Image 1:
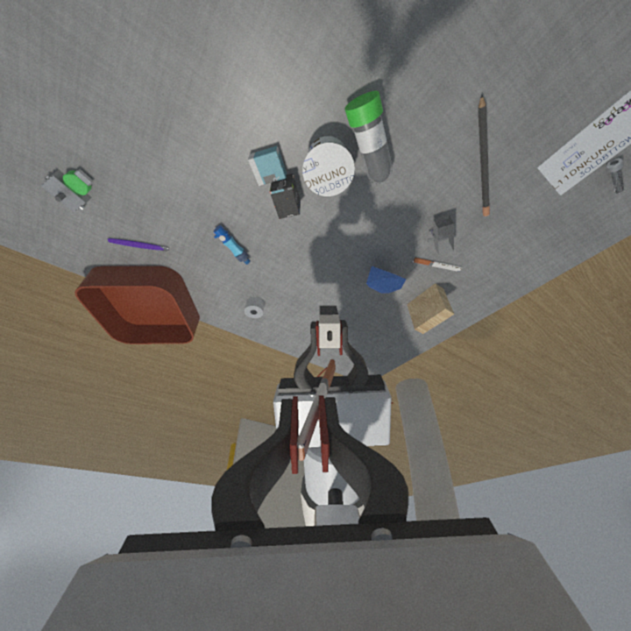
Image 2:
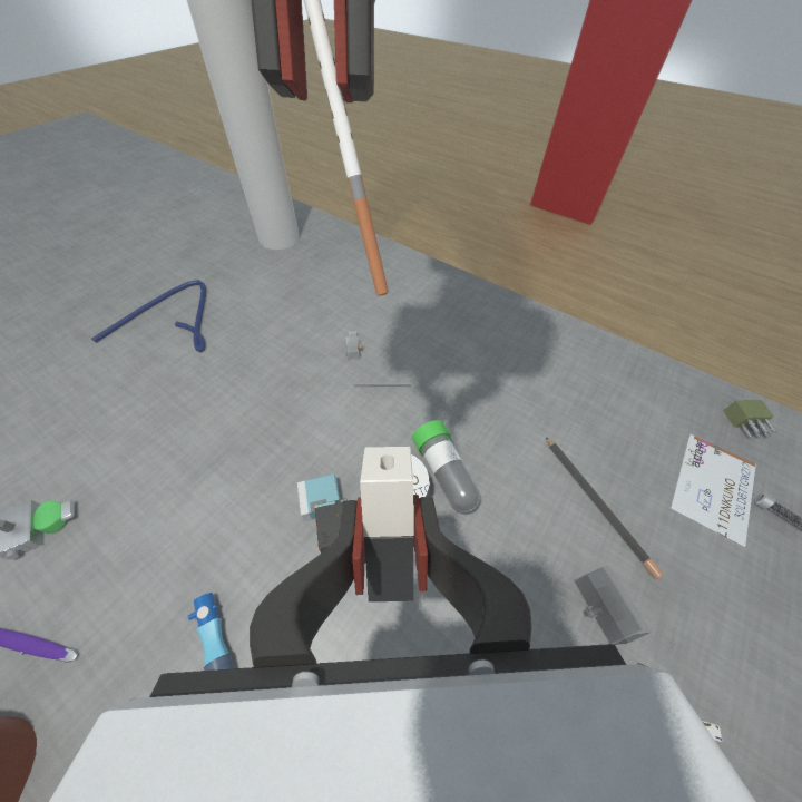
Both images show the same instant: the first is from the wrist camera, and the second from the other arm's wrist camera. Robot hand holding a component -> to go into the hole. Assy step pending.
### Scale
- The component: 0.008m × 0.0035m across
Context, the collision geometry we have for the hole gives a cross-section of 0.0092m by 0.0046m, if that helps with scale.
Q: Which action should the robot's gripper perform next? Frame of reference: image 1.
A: Tilt the component's rear end 12 degrees to the right, pivoting on its leading end. Twist it 4 degrees clockwise, as seen from its rear end. Shift the component 2 mm further from the camera. Then push it straight in.
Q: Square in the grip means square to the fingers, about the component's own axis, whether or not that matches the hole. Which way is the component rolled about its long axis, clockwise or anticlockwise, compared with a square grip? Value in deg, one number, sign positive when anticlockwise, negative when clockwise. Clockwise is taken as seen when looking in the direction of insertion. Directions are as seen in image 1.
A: +4
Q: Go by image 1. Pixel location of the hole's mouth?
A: [329, 335]
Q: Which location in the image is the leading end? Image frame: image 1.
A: [332, 364]
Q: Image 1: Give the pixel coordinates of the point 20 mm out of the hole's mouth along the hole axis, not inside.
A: [330, 346]
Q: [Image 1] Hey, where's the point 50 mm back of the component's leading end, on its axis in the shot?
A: [313, 415]
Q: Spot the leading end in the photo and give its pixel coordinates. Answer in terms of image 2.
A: [382, 294]
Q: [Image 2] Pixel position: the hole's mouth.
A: [387, 462]
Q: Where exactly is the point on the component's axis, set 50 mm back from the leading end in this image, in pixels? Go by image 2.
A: [329, 71]
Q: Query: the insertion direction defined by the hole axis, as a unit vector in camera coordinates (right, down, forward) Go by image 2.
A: [0.02, 0.92, 0.39]
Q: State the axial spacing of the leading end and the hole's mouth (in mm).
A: 53 mm
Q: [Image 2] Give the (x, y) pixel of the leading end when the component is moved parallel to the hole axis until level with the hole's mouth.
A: [388, 458]
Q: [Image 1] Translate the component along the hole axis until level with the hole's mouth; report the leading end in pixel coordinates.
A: [330, 333]
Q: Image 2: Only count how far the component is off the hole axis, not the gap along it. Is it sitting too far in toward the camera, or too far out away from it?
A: Too far out away from it
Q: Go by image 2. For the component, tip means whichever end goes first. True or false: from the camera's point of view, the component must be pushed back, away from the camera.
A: False
